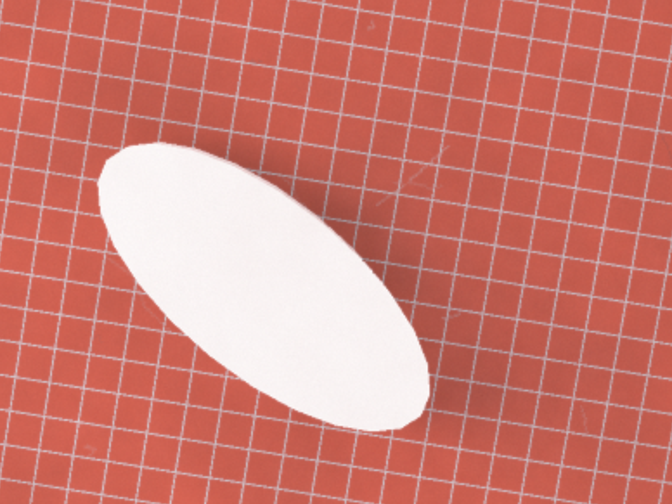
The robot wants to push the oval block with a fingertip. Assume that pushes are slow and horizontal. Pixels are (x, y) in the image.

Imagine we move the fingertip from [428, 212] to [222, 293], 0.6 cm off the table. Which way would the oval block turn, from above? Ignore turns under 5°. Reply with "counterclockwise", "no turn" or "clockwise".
no turn
